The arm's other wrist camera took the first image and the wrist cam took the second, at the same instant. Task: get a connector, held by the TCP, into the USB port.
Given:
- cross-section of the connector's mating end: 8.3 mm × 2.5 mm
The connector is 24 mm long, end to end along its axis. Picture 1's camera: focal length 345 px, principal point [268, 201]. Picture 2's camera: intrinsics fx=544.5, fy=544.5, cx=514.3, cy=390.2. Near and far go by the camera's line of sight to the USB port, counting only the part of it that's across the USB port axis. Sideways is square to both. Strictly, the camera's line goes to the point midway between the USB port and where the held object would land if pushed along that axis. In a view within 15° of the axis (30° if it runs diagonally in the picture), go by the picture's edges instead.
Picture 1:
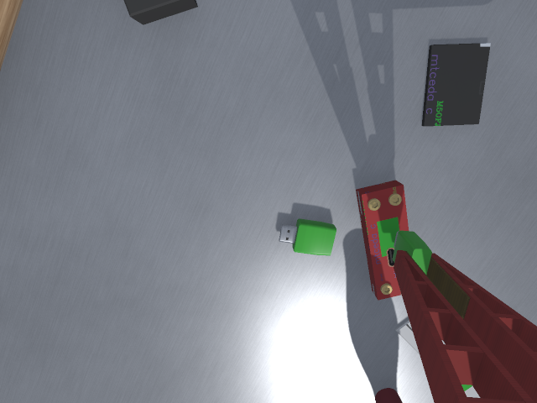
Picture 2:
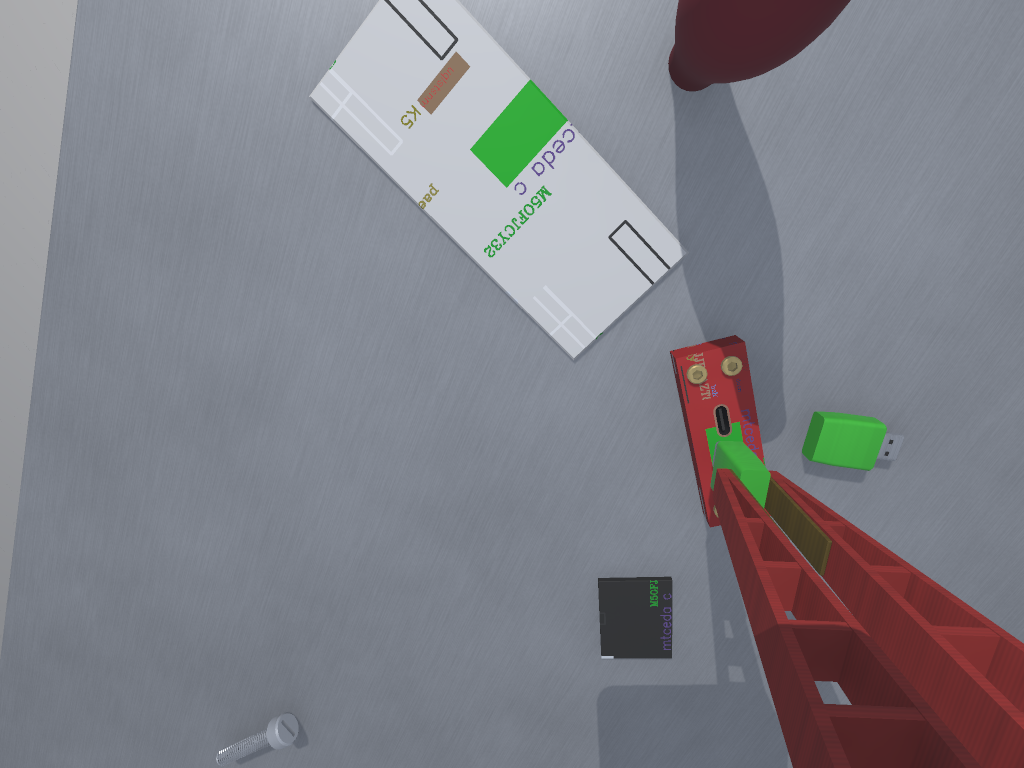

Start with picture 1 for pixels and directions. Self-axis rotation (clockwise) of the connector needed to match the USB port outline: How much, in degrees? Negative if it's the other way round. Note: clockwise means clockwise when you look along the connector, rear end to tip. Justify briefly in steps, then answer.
Across its tip, its midline runs from [396, 247] to [399, 230]
Matched to the USB port, that would run from [398, 247] to [396, 231]
So it's rolled about 18° clockwise
Answer: -18

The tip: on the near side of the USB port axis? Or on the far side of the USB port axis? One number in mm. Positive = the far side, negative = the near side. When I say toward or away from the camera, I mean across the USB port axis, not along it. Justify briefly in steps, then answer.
Picture 1: tip at [397, 239], USB port at [391, 257]
Picture 2: tip at [717, 454], USB port at [722, 420]
Let g be the gap along the axis, d the offset away from picture 1's camera, and s the offset to the right in picture 1
s ≈ 7.4 mm
In picture 1 it looks -4.5 mm out along the axis: 0.56 g + 0.83 d - 0.03 s = -4.5
In picture 2 it looks 6.9 mm out along the axis: 0.44 g - 0.89 d + 0.1 s = 6.9
Solving: g = 1.5 mm, d = -6.2 mm
Answer: -6.2

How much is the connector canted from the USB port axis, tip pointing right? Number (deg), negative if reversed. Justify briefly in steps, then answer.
Tip at [397, 239]
20 mm back along its center line: [415, 260]
If it were straight, that would be at [418, 260]
The difference has a component of 2.6 px left
At about 2.63 px/mm, that's 2.6 / 2.63 = 1.0 mm
Its rear end leans asin(1.0 / 20) = 3° that way, so its tip points right
Answer: 3
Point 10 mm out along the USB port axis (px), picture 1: [400, 267]
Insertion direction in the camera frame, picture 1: [-0.05, -0.30, 0.95]
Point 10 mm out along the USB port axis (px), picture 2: [733, 434]
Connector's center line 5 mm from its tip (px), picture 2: [724, 461]
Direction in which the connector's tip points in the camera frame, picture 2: [0.02, -0.30, 0.95]
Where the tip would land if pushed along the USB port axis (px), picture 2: [716, 452]
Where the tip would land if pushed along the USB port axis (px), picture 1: [396, 238]
